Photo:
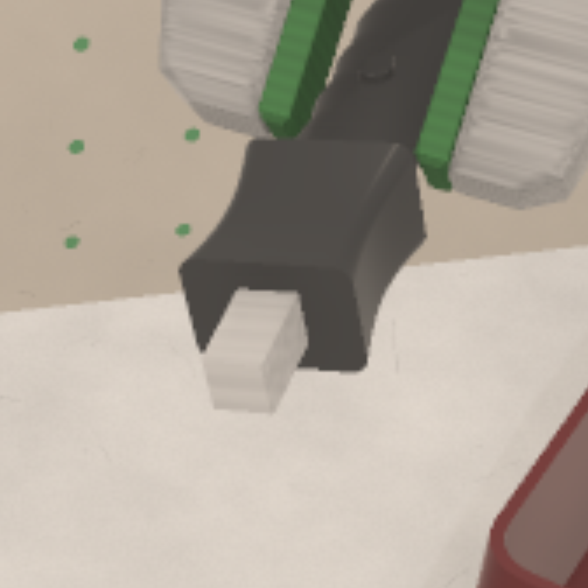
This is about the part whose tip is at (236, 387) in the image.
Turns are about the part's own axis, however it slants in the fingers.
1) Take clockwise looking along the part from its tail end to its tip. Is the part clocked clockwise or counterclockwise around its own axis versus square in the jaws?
clockwise
